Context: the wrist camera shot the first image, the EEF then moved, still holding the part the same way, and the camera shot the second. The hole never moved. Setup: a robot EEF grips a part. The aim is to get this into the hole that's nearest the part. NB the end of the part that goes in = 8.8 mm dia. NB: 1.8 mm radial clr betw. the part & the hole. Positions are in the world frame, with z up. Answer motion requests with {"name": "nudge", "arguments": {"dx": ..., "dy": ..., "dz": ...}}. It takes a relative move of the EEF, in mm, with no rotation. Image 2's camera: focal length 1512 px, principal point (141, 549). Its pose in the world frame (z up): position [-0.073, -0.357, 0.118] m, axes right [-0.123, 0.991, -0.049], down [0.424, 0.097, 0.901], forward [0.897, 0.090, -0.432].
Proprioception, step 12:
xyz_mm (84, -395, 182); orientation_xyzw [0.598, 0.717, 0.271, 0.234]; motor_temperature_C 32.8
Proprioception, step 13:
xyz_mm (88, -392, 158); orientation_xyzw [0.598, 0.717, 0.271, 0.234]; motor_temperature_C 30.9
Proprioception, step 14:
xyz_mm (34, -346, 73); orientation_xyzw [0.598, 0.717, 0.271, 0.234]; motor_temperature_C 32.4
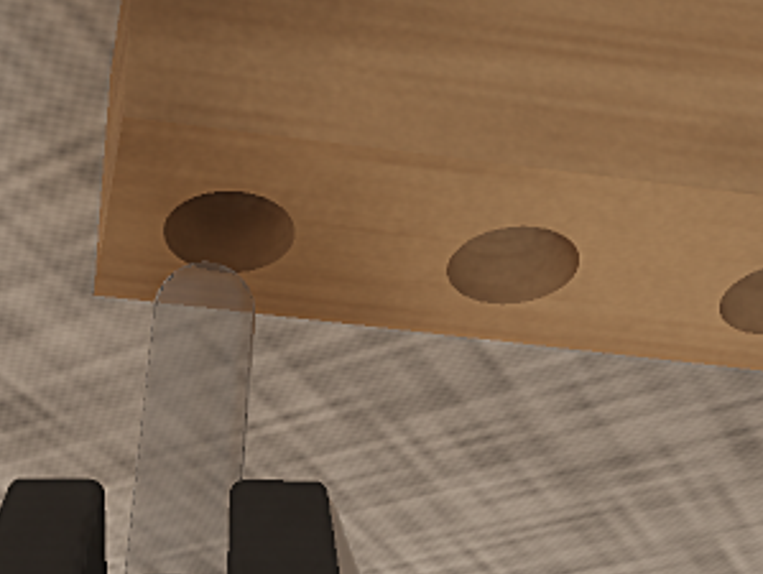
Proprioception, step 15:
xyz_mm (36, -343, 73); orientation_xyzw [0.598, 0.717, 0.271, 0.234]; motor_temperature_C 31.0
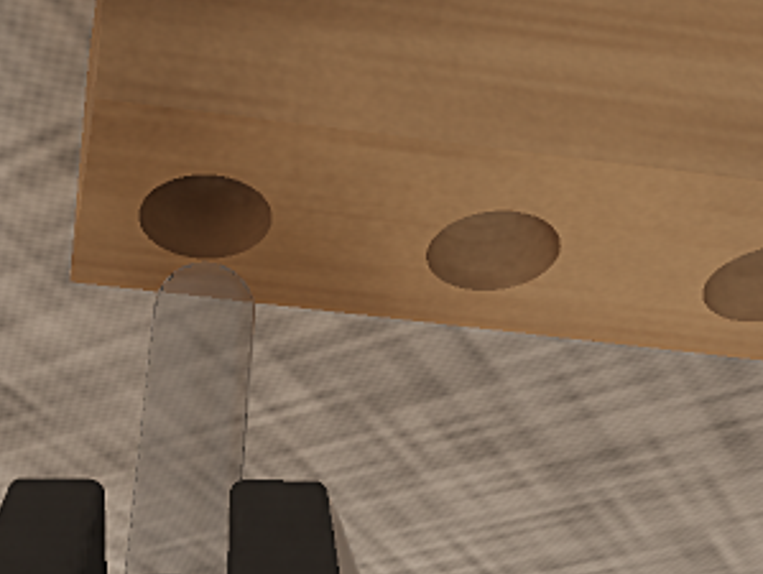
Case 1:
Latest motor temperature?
31.0 C
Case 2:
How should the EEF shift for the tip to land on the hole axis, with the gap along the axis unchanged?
{"name": "nudge", "arguments": {"dx": 7, "dy": 1, "dz": 0}}
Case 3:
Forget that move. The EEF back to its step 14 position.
{"name": "nudge", "arguments": {"dx": -2, "dy": -3, "dz": 0}}
